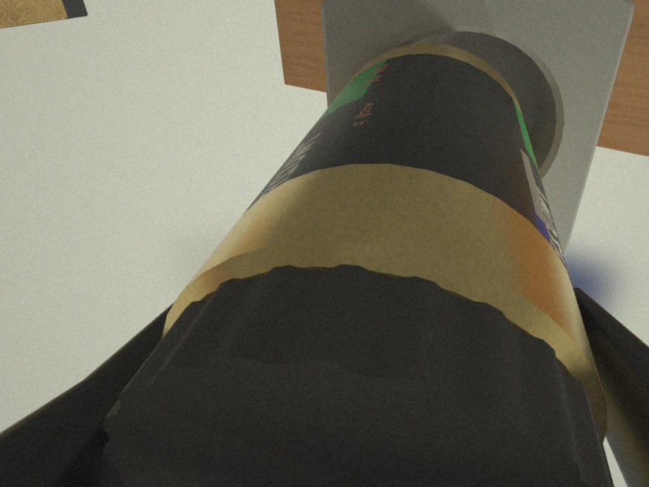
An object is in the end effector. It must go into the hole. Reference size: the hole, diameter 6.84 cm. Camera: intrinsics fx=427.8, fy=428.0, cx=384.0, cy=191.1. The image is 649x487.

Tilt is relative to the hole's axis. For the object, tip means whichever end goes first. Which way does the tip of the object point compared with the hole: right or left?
Right

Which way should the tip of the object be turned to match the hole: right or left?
Left

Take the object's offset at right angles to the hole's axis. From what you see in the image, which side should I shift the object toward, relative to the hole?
The right

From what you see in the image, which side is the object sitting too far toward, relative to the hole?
The left

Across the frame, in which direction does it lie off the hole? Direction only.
left
